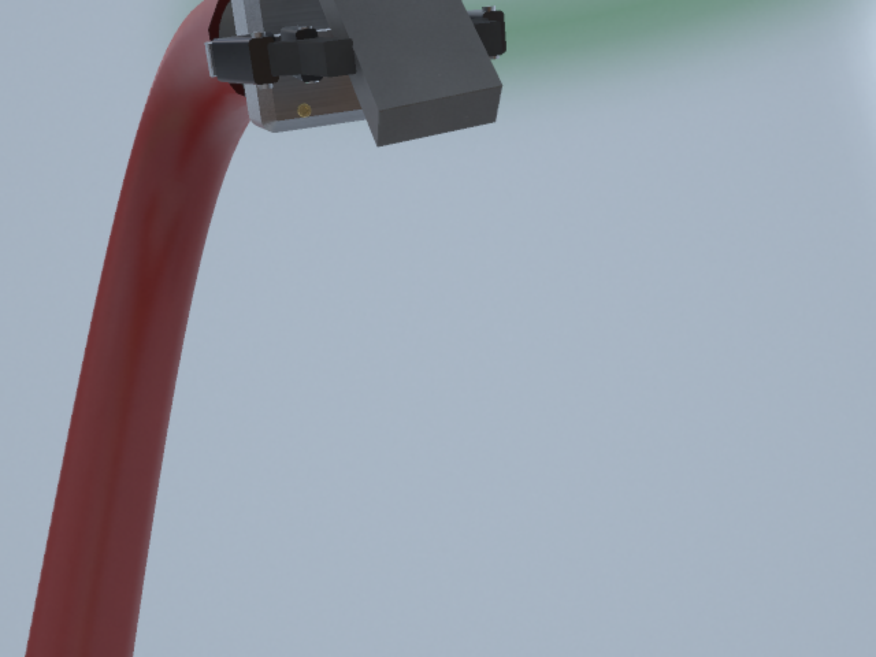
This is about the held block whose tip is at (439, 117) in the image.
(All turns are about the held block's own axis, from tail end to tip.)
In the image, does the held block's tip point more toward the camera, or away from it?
toward
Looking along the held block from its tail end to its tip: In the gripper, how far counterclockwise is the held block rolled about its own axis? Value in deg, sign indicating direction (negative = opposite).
-6
